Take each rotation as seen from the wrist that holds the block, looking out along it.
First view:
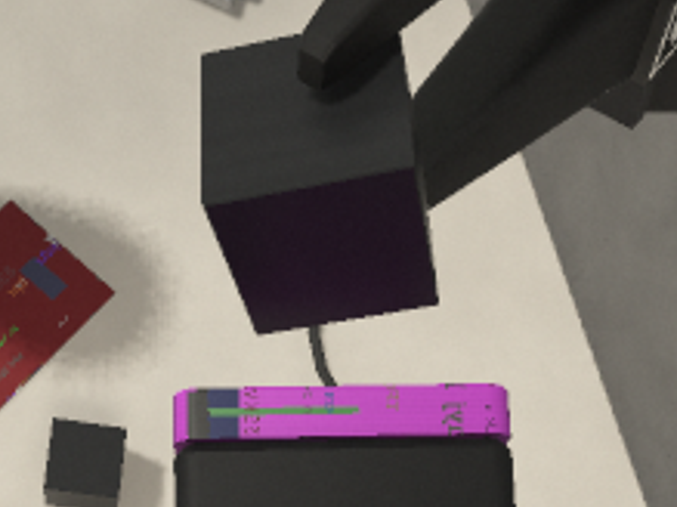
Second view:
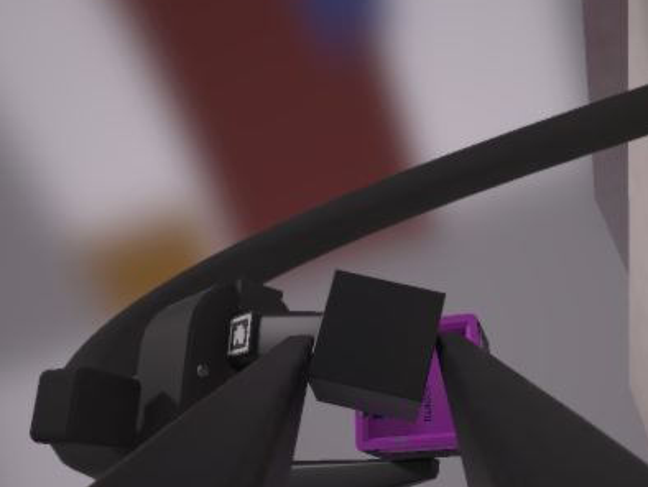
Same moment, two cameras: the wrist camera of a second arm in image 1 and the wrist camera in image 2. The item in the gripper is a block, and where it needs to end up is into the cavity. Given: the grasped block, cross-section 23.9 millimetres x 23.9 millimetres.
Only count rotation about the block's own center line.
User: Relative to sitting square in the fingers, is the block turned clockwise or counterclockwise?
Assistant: clockwise
